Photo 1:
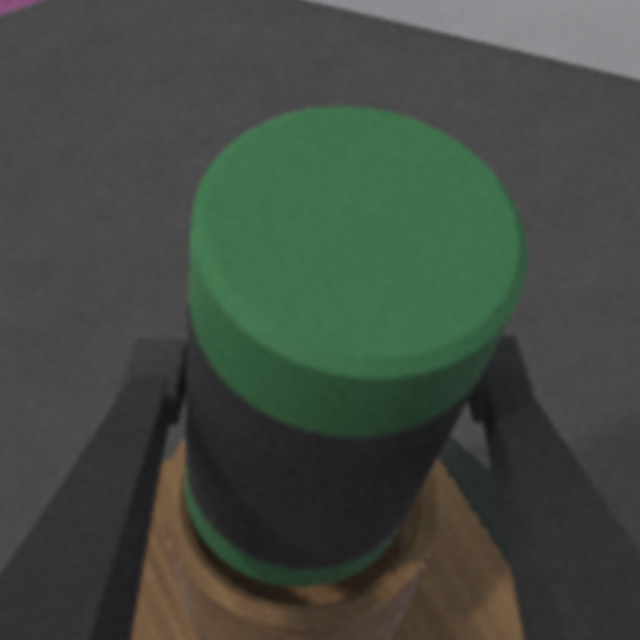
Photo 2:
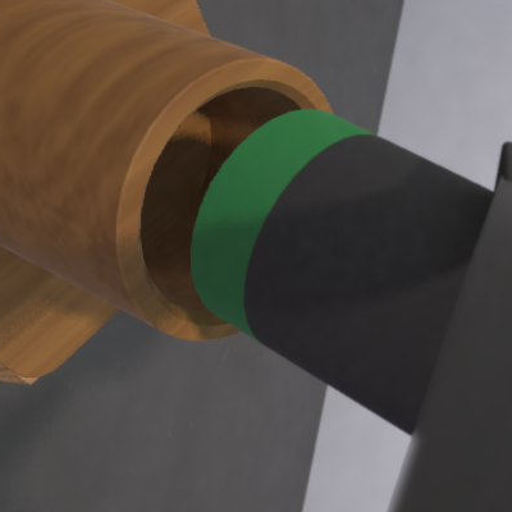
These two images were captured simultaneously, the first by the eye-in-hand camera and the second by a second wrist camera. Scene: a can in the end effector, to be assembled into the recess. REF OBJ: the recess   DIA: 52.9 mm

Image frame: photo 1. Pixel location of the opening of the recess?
(301, 498)

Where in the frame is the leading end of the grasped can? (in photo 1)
(295, 486)

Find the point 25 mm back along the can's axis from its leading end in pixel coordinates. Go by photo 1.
(308, 440)

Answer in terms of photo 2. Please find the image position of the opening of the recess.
(254, 210)

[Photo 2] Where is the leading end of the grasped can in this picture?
(281, 218)

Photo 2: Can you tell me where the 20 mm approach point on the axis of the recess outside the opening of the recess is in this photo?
(326, 242)

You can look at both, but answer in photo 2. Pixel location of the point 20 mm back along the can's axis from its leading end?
(354, 258)

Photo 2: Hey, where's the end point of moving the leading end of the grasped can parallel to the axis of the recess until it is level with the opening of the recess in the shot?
(252, 205)

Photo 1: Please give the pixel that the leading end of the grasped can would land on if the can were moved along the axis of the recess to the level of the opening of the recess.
(294, 500)

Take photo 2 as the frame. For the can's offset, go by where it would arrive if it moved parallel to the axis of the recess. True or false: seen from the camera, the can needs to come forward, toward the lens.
False

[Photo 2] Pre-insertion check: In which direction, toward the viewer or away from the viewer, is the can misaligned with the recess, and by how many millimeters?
Toward the viewer, 1.3 mm

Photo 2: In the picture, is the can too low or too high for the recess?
It's too high in the picture.

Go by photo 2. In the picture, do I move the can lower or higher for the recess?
Move it lower in the picture.
